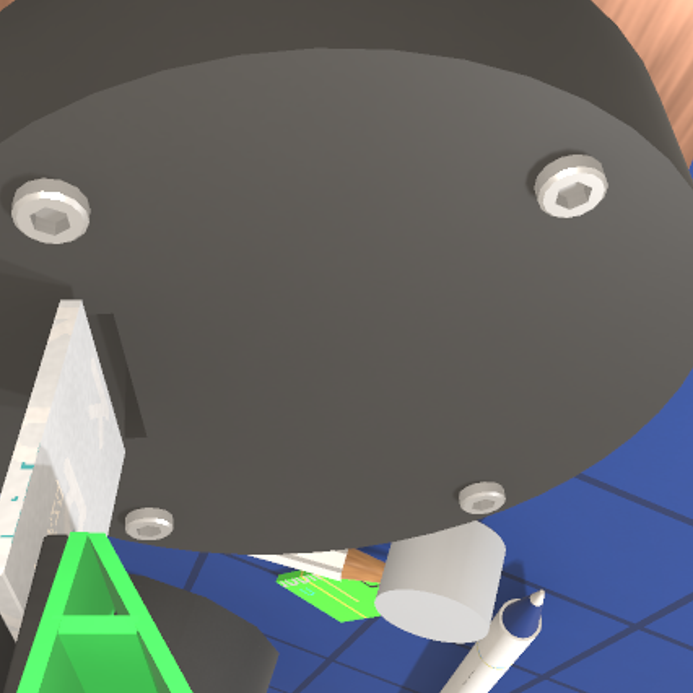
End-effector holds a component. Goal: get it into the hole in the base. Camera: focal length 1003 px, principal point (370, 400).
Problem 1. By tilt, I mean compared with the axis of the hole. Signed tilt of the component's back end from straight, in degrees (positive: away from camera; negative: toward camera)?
-7.1°

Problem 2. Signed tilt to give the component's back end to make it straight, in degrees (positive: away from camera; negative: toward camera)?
+7.1°

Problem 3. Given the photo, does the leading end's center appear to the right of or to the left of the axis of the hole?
Left

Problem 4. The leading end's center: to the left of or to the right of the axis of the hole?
Left

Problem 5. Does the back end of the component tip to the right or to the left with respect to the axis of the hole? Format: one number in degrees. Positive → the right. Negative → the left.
-8.1

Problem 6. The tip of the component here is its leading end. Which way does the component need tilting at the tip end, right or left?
Left

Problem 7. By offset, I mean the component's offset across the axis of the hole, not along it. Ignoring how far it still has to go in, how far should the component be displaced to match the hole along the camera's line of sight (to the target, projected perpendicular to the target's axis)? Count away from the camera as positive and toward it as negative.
+4.2 mm

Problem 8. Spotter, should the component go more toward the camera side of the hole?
No
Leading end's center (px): (95, 380)
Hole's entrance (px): (119, 381)
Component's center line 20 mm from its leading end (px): (57, 533)
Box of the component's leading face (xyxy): [60, 298, 125, 450]
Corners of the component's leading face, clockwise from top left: (60, 298), (81, 298), (125, 450), (107, 450)
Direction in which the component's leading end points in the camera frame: [0.00, -0.74, 0.67]
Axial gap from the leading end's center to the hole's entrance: 3.0 mm
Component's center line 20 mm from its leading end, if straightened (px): (87, 548)
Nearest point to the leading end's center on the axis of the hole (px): (118, 403)
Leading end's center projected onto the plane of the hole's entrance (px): (97, 358)
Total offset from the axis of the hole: 4.9 mm
